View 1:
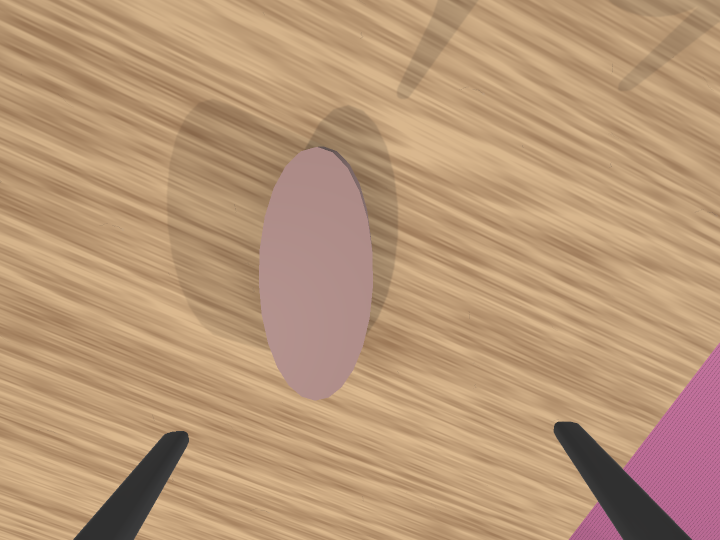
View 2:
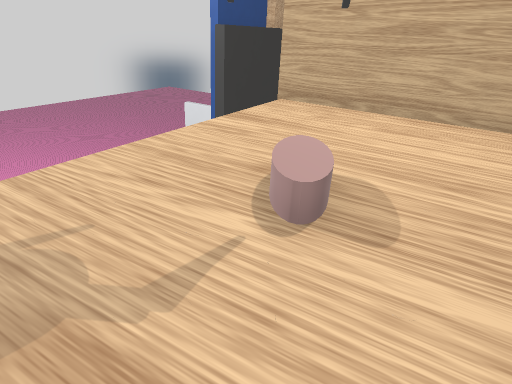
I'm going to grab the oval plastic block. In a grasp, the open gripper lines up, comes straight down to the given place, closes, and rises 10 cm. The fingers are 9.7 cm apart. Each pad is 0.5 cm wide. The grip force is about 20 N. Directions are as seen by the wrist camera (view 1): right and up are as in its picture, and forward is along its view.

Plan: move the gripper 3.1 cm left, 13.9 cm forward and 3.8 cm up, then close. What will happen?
It's held firmly, and lifts cleanly.

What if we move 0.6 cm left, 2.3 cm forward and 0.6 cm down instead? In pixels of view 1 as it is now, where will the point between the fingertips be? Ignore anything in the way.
(349, 423)

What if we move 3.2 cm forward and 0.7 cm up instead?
(366, 376)

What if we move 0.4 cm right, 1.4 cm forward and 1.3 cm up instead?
(381, 370)

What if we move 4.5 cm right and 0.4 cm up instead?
(538, 417)
